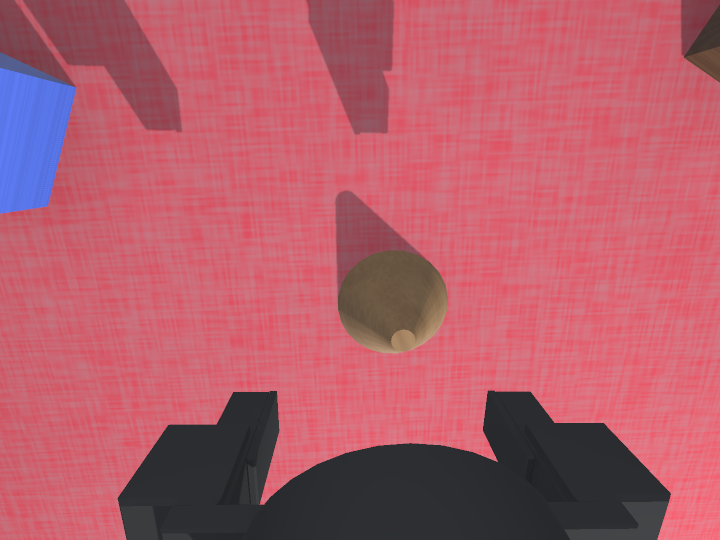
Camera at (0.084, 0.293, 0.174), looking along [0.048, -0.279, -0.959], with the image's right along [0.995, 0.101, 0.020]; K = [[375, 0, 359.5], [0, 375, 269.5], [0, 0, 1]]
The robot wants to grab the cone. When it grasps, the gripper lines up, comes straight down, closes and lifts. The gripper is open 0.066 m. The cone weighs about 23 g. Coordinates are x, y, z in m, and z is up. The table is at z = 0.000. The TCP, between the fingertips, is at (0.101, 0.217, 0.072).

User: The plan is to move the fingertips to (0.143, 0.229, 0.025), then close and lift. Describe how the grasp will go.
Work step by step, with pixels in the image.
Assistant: Open fingertips: (397, 324) and (547, 325)
Their height above the table: 0.025 m
Way in: a finger hits the cone at (396, 331).
Answer: A finger hits the cone on the way in.
